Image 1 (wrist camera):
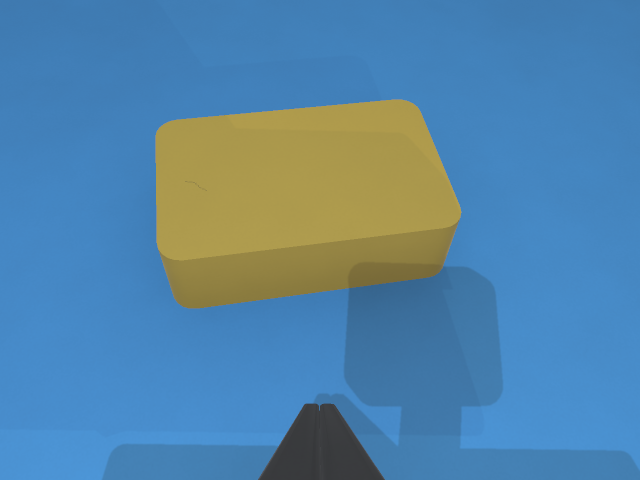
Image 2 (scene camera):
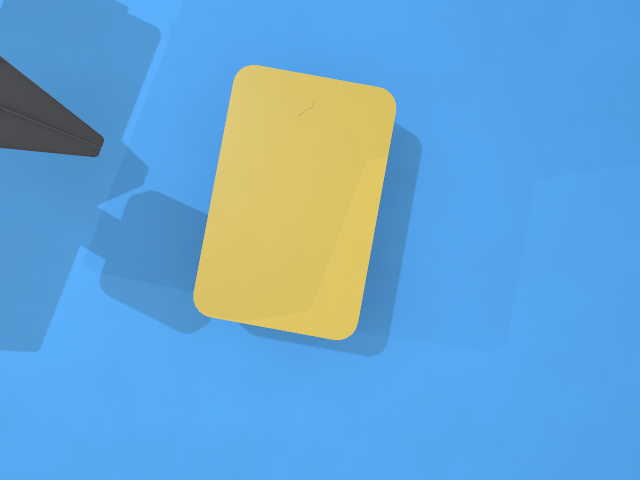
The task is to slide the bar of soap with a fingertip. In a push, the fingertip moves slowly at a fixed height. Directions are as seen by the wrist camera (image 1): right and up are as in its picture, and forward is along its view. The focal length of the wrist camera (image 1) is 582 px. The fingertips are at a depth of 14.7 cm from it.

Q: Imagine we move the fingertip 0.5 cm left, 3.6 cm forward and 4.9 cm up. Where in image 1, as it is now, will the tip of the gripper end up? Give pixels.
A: [302, 224]

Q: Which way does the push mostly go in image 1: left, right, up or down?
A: up

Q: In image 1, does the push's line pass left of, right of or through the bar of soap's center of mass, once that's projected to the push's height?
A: Through it

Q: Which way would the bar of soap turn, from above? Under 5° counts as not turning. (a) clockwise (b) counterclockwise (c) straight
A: c

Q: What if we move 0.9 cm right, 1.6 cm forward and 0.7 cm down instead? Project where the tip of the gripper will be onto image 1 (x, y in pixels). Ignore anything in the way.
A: [351, 422]
